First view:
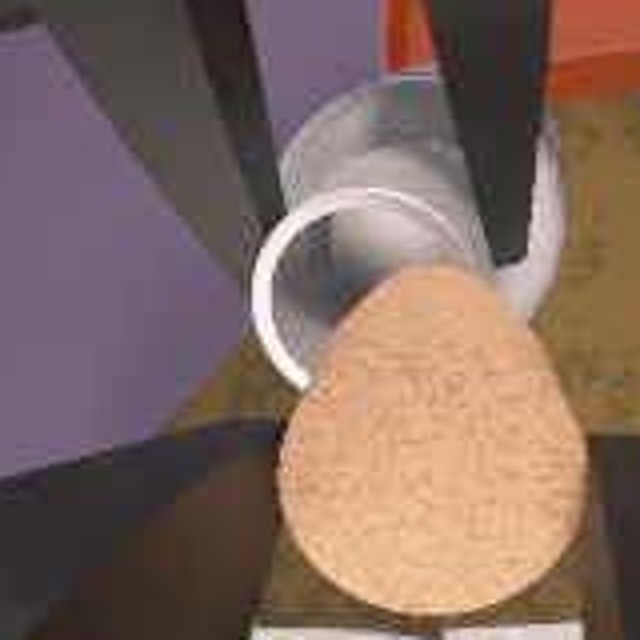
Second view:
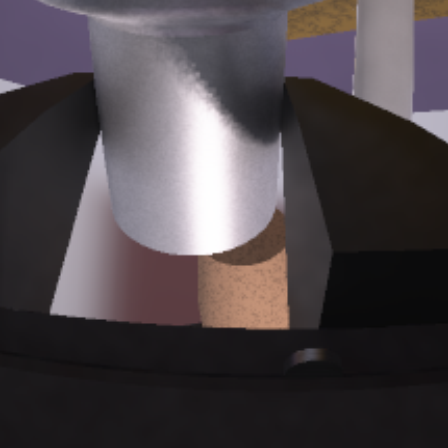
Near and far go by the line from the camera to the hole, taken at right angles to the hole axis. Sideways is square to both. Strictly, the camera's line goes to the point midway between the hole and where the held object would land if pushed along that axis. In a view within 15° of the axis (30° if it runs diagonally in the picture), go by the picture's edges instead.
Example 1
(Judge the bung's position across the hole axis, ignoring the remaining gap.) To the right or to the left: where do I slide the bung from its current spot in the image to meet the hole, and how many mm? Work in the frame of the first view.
To the left, 11.4 mm
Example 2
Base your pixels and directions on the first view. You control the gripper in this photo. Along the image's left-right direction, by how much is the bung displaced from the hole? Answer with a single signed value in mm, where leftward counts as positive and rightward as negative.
-11.4 mm
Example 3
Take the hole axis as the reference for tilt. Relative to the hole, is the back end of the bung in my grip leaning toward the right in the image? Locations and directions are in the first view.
Yes
